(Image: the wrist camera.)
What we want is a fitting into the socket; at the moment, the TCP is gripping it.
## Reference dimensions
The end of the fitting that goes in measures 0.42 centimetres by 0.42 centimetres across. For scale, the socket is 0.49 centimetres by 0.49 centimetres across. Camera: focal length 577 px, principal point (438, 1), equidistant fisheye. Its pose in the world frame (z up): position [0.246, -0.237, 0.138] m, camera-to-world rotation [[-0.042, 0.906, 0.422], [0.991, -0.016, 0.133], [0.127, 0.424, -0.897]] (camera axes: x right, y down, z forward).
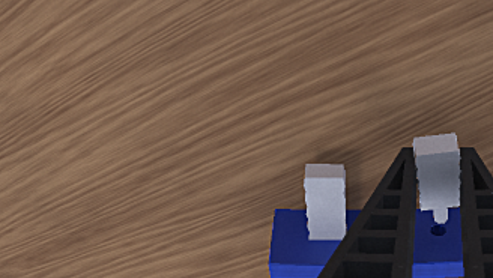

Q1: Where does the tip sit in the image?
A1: (440, 217)
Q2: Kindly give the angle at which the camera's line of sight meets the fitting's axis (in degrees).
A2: 31 deg
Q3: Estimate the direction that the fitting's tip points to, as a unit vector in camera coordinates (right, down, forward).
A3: [0.04, 0.79, 0.61]
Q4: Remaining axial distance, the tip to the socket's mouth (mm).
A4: 8.6 mm
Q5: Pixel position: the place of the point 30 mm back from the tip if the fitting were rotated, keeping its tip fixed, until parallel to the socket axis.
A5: (449, 144)
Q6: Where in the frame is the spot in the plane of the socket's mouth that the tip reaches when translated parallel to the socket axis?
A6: (438, 235)
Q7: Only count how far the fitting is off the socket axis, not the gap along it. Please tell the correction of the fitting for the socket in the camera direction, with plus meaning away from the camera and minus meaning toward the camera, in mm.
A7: +2.4 mm
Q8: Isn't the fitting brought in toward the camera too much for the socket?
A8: Yes
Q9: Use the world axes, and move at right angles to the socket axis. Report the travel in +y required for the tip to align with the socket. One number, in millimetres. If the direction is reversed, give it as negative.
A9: +0.1
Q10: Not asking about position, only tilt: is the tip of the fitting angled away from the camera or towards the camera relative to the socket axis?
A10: Away
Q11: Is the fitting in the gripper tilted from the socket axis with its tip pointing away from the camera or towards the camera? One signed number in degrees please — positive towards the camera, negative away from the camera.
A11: -13
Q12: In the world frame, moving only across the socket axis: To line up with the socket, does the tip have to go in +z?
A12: No
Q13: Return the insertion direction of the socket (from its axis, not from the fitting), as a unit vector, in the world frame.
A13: [1.00, -0.04, 0.00]
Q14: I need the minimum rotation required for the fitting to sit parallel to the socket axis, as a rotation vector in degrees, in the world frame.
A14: [0, -12, -8]
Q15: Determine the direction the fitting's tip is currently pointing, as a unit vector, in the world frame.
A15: [0.97, 0.11, -0.20]
